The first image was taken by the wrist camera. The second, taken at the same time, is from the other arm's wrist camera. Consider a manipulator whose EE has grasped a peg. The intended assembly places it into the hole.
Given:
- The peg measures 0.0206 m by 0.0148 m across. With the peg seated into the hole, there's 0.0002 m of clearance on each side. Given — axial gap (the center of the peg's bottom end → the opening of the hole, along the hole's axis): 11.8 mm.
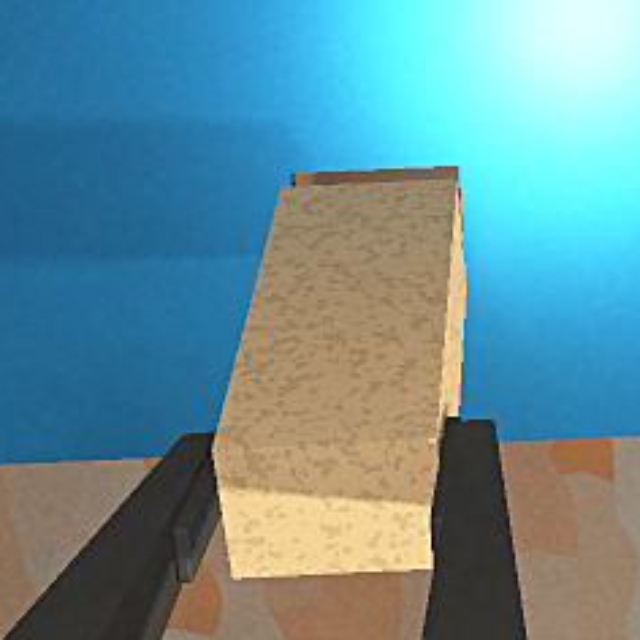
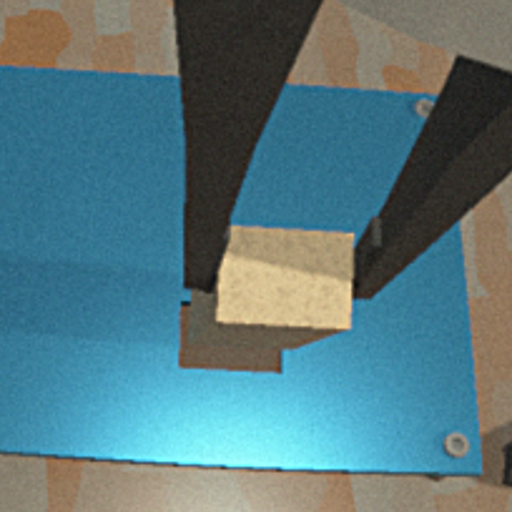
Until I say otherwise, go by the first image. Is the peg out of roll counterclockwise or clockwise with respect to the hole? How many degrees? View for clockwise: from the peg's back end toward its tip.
0°
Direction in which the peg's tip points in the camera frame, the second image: [0.01, 0.21, 0.98]
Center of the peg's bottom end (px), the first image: x=375, y=238
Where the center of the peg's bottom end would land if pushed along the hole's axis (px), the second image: x=235, y=335
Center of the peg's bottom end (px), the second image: x=242, y=309
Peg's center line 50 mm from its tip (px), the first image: x=335, y=491
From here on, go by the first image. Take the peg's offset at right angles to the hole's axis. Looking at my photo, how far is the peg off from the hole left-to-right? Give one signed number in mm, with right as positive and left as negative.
+0.9 mm
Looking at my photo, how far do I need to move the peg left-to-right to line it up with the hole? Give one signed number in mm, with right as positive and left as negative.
-0.9 mm
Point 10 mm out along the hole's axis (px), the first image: x=369, y=239
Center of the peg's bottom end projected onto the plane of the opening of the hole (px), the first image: x=385, y=227
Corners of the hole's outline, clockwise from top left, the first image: x=291, y=173, x=459, y=165, x=465, y=286, x=298, y=293
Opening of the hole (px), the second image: x=230, y=337
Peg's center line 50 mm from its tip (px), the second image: x=283, y=279
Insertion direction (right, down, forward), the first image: [0.00, -0.10, 0.99]
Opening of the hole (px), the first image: x=378, y=230
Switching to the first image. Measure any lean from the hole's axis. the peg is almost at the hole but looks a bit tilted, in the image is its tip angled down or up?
its tip is angled up.
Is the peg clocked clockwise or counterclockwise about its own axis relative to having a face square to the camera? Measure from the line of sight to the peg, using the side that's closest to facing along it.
Counterclockwise
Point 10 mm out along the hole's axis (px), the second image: x=236, y=314
